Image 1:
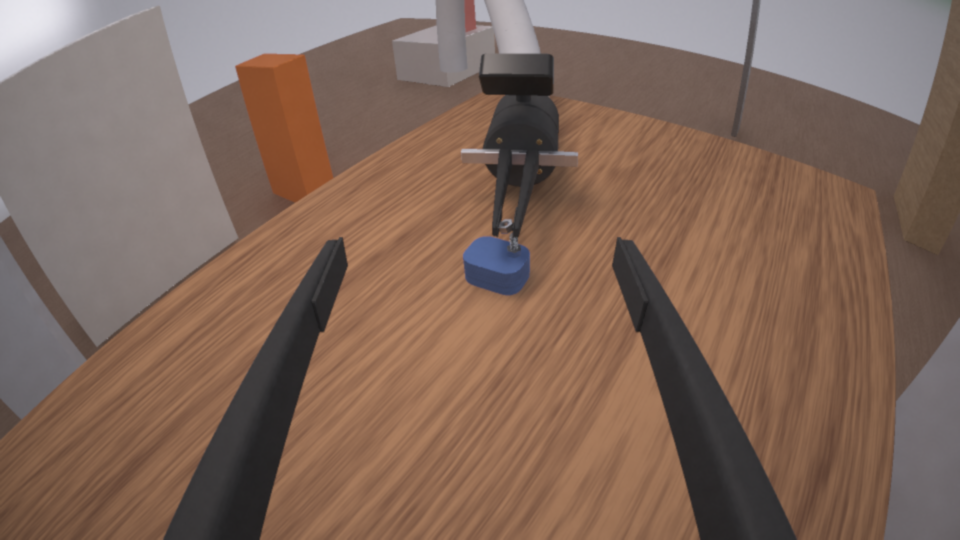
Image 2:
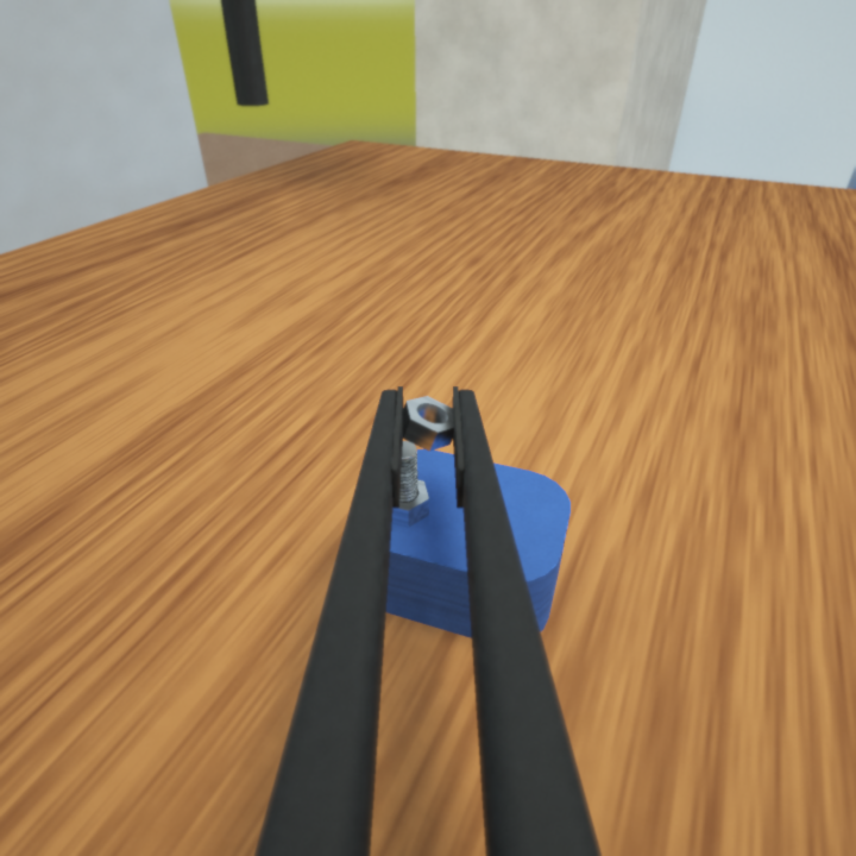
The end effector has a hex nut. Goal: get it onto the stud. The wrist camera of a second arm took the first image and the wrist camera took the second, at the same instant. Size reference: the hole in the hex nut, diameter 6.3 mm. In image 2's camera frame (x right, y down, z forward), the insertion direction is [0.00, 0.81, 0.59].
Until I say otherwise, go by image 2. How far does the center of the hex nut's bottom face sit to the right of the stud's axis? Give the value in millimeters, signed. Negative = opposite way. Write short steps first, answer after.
Bottom at [424, 433], stud at [402, 449]
Gap along the axis ≈ 4.0 mm
Pushed straight on, it lands at [424, 449]
Its miss has a component of 21.5 px to the right
Scale that way ≈ 5.01 px/mm
Offset = 21.5 / 5.01 = 4.3 mm
Final answer: 4.3
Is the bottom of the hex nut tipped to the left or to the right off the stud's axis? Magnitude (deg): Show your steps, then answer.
Bottom at [424, 433]
10 mm back along its center line: [440, 393]
If it were straight, that would be at [423, 390]
The difference has a component of 16.9 px to the right
At about 5.39 px/mm, that's 16.9 / 5.39 = 3.1 mm
Its tail end leans asin(3.1 / 10) = 18° that way, so its bottom points to the left
Final answer: 18° left
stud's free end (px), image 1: [513, 234]
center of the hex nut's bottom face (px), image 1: [507, 229]
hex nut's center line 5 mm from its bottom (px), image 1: [505, 223]
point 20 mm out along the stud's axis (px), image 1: [513, 210]
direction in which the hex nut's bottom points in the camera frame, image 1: [0.36, 0.75, 0.56]
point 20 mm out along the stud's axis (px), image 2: [399, 361]
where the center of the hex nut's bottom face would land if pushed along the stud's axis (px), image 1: [507, 234]
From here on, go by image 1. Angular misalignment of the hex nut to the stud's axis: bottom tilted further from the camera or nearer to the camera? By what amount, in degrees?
3° nearer
